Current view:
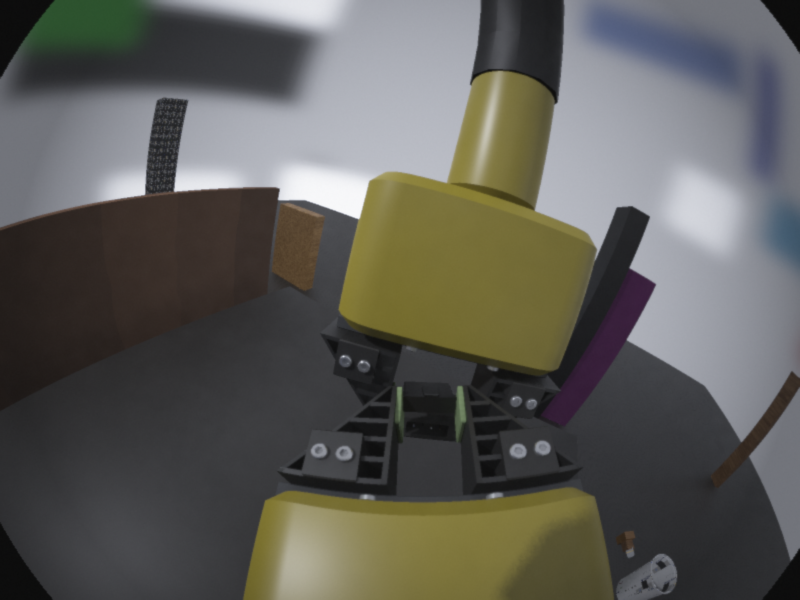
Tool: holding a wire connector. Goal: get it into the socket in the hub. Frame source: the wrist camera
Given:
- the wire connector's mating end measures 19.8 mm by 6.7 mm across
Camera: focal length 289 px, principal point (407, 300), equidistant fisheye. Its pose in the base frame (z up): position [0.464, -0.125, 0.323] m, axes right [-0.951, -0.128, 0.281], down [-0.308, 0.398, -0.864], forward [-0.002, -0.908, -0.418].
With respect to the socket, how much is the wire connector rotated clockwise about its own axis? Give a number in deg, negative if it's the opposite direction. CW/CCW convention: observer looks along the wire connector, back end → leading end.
-2
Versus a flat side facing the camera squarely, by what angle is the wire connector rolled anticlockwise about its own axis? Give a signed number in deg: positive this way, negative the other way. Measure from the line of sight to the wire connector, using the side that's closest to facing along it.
-19
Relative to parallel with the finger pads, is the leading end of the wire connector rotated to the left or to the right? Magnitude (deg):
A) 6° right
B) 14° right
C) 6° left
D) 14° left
C
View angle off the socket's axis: 35°
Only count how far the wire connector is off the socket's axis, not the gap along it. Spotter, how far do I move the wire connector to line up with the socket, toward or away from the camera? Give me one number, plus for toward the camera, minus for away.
-22.9 mm
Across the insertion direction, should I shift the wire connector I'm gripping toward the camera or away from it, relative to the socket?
I should shift it away from the camera.
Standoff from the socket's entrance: 1.4 mm
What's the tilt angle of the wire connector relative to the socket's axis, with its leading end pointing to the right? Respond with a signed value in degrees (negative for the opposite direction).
-6
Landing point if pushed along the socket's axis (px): (426, 387)
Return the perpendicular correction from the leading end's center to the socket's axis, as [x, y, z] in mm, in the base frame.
[-7.9, 5.5, -20.8]
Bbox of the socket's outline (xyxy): [404, 421, 449, 437]
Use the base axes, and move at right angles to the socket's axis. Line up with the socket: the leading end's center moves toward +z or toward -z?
-z
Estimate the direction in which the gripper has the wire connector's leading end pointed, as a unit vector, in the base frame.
[0.10, -0.95, -0.28]
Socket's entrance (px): (426, 429)
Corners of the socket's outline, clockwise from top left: (406, 421), (449, 425), (446, 437), (404, 432)
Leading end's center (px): (426, 388)
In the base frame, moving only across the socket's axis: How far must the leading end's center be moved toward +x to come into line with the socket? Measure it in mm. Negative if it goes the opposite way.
-7.9
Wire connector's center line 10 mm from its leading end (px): (428, 399)
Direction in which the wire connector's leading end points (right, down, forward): [-0.05, -0.17, 0.98]
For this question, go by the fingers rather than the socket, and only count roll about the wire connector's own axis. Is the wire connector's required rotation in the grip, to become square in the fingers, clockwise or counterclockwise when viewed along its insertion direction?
Counterclockwise
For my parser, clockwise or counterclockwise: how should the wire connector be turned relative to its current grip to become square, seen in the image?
counterclockwise
